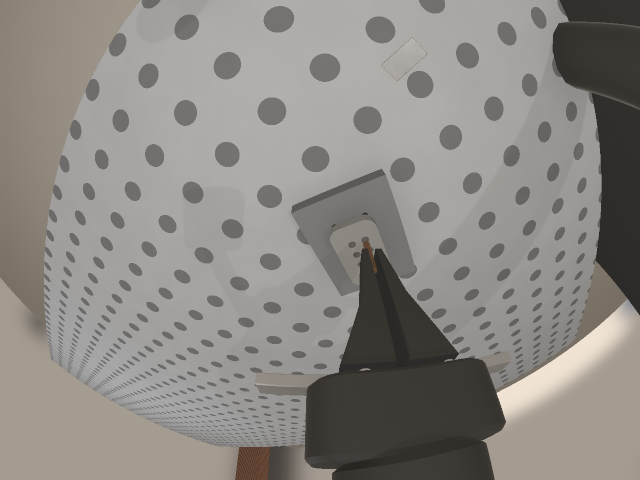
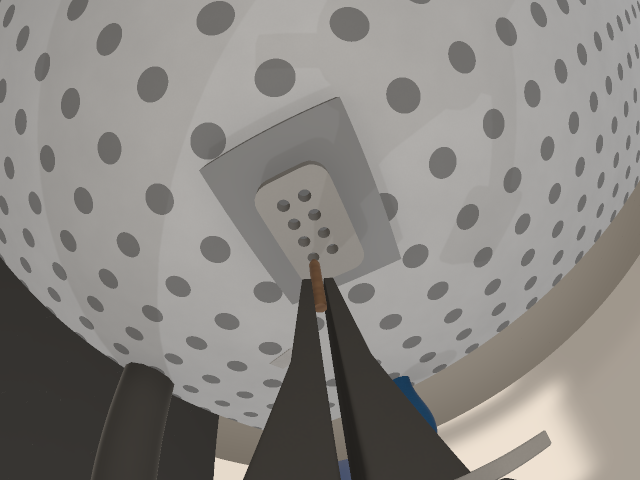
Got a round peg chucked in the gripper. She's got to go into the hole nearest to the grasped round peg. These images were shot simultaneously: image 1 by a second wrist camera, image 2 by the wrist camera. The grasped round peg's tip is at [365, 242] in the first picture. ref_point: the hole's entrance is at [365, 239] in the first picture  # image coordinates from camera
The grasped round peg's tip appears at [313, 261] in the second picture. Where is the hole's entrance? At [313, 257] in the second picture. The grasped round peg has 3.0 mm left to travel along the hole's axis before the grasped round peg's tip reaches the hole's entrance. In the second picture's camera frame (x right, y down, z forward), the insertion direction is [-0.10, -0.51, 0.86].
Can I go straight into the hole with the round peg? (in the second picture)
Yes. It's lined up and straight, so slide it straight in.
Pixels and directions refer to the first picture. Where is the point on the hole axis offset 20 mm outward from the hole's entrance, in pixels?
[369, 256]
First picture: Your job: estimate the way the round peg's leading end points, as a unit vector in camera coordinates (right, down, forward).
[0.00, -0.57, 0.82]
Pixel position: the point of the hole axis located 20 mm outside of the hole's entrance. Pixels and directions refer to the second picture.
[317, 283]
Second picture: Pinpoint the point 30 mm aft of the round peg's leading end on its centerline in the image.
[320, 304]
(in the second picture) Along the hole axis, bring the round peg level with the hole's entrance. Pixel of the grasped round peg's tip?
[313, 257]
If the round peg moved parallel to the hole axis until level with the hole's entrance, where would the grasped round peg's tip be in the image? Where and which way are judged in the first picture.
[365, 239]
